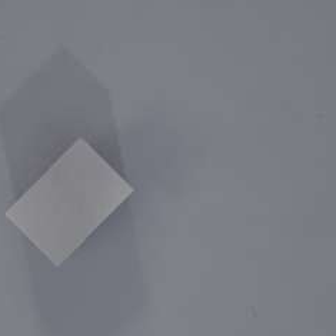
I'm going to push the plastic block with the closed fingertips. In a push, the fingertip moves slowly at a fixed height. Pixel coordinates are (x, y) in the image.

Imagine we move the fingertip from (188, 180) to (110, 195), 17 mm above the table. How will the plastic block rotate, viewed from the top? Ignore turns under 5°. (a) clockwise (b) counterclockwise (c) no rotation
c
